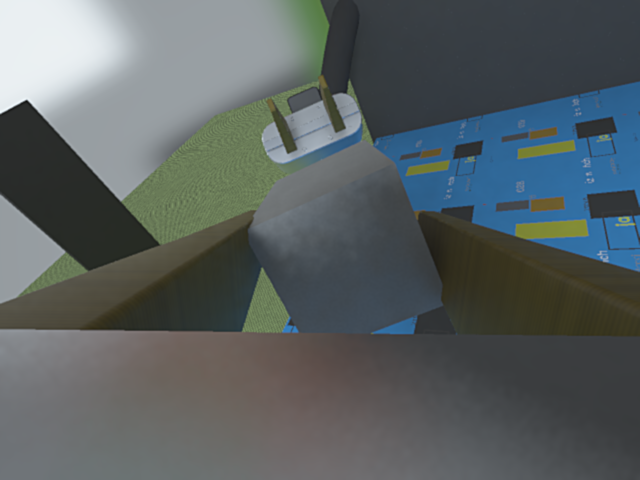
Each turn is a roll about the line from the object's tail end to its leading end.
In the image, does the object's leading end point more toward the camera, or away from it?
Away

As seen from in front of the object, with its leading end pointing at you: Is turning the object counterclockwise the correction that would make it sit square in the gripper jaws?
Yes

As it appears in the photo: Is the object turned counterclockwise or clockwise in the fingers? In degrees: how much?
Counterclockwise, 25.0°
